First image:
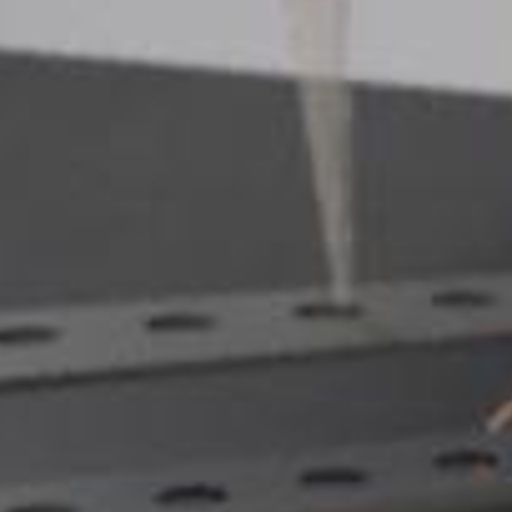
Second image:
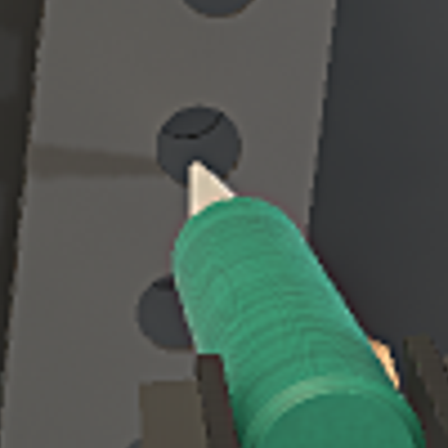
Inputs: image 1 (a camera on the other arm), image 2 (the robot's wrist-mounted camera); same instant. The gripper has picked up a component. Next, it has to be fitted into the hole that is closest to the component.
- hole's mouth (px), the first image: (327, 311)
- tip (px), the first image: (345, 306)
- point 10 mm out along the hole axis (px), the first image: (325, 245)
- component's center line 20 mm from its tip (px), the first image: (332, 173)
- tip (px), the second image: (197, 169)
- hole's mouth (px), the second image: (198, 147)
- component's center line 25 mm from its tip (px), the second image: (216, 211)
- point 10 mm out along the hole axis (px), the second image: (204, 167)
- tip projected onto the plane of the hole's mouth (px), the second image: (196, 168)
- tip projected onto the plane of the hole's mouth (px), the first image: (345, 309)
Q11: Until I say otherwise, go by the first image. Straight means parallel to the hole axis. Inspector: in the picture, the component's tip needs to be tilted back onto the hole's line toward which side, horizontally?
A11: Left
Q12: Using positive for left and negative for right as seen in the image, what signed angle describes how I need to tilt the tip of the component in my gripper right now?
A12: 4°
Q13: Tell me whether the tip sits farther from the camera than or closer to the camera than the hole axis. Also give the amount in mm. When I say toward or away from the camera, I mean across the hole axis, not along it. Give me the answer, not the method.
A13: 0.8 mm farther
